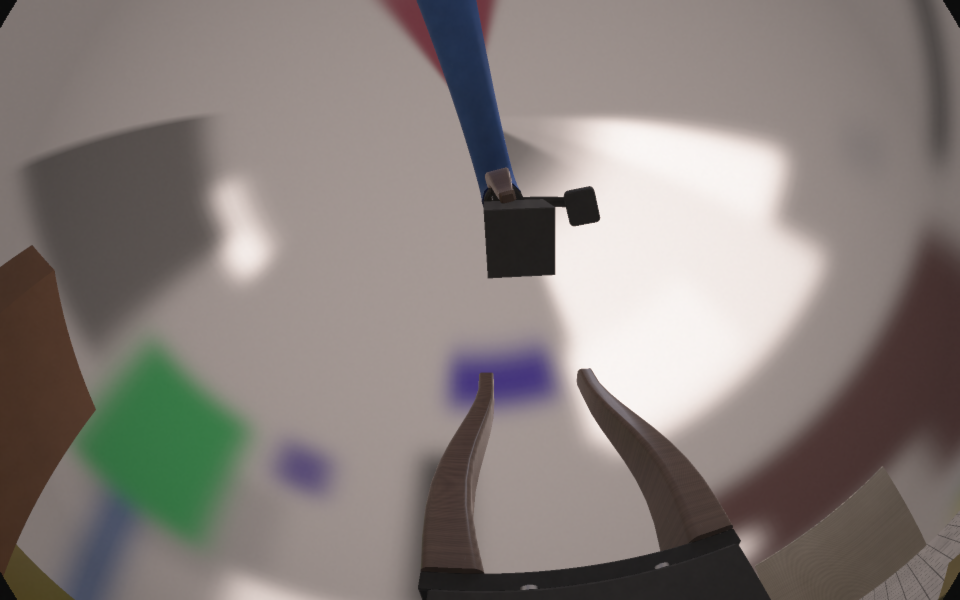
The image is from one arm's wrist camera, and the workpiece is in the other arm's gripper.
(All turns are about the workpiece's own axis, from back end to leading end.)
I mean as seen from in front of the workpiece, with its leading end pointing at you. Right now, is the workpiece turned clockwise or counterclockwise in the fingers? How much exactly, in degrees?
12° clockwise
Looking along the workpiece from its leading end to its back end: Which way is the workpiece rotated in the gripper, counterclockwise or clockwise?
Clockwise
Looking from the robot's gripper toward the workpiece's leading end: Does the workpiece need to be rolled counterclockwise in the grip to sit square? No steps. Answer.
No
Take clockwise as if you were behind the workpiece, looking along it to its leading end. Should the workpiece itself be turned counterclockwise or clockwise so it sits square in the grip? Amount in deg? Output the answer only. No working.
12° clockwise
